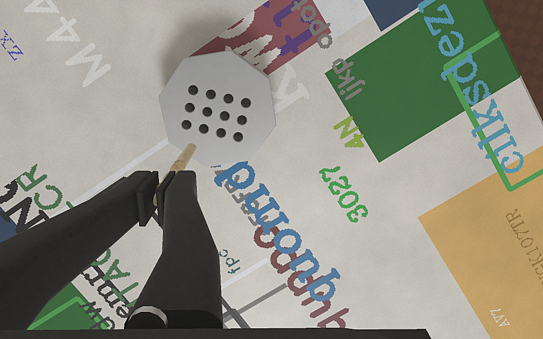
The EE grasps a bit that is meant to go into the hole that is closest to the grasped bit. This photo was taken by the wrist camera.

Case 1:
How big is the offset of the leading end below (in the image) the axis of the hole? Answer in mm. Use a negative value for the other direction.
0.6
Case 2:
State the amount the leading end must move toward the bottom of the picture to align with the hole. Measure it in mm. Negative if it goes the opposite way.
-0.6
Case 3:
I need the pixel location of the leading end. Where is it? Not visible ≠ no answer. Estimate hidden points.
x=191, y=147
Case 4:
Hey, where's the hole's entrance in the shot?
x=203, y=128
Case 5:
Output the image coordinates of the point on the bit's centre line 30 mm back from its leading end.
x=178, y=167
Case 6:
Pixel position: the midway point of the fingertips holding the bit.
x=165, y=186
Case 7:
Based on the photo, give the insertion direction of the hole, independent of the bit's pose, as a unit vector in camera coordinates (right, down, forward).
[0.00, -0.29, 0.96]
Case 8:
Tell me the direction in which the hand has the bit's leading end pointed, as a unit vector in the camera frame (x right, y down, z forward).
[0.00, -0.29, 0.96]
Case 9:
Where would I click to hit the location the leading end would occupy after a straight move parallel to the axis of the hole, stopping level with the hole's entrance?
x=203, y=130
